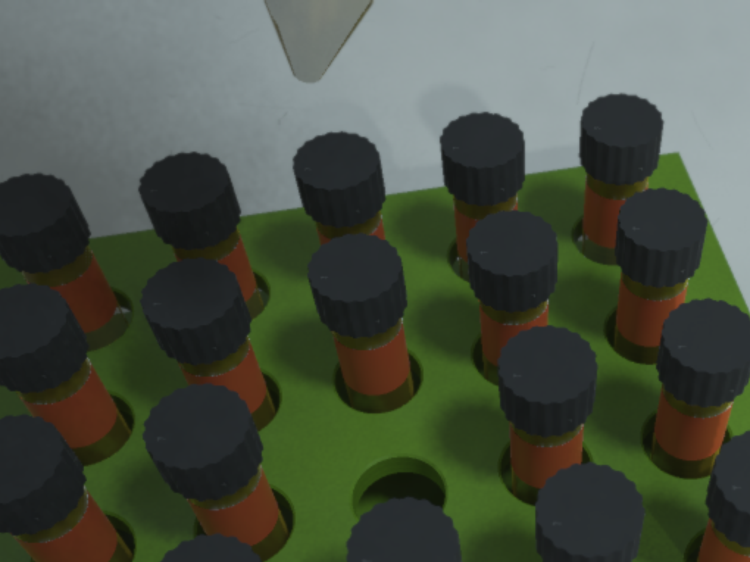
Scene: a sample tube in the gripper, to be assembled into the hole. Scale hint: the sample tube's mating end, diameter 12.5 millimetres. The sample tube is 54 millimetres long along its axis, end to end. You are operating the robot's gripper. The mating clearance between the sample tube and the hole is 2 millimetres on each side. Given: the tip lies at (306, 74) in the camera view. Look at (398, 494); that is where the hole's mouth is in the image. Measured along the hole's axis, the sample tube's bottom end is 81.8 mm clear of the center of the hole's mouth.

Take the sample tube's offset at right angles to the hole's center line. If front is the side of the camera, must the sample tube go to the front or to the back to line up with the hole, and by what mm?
To the front, 6.8 mm.
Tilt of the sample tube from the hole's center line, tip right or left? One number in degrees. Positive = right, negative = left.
-15.1
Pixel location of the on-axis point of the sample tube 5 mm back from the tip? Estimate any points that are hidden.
(310, 35)
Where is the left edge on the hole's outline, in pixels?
(352, 504)
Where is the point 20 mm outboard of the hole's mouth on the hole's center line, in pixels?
(384, 430)
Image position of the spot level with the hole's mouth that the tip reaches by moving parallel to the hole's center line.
(391, 462)
